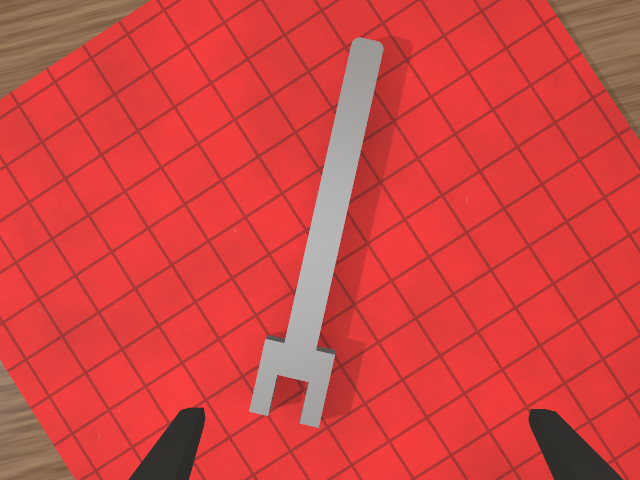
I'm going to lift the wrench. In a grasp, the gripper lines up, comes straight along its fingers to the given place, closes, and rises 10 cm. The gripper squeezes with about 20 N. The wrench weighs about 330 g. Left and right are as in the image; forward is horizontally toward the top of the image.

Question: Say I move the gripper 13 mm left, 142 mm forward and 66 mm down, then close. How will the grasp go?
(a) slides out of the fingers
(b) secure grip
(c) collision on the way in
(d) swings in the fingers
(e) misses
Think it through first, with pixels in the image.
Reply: Open fingertips: (218, 27) and (427, 24)
Their height above the table: 55 mm
Way in: clear.
Between the pads: nothing. They close 103 mm to the side of it.
Answer: e
